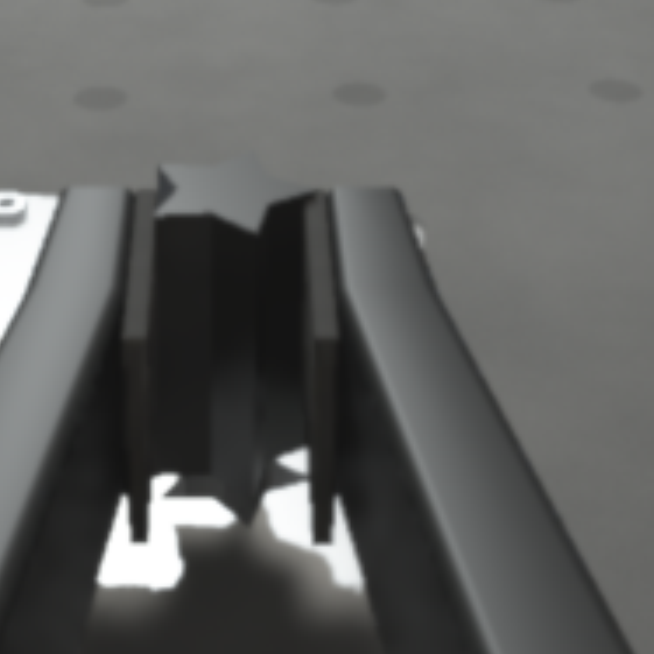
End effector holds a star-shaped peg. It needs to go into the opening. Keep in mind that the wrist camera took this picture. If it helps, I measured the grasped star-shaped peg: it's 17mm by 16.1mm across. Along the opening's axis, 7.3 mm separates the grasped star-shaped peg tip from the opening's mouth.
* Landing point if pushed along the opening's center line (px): (225,506)
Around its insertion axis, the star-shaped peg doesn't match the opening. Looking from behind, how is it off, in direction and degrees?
Counter-clockwise by 7°
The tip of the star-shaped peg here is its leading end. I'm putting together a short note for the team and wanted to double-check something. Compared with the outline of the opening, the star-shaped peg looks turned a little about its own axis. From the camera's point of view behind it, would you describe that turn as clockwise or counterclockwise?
Counterclockwise
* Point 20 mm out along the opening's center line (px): (233,309)
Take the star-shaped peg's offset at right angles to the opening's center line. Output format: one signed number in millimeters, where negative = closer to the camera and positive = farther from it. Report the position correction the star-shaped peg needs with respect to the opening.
6
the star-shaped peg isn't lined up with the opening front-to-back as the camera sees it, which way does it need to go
back, away from the camera
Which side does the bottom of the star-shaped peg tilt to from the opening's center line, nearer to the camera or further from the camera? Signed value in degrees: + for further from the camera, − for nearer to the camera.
0
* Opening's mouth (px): (232,472)
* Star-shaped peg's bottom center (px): (225,446)
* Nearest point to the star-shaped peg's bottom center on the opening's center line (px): (232,414)
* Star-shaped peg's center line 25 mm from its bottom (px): (227,231)
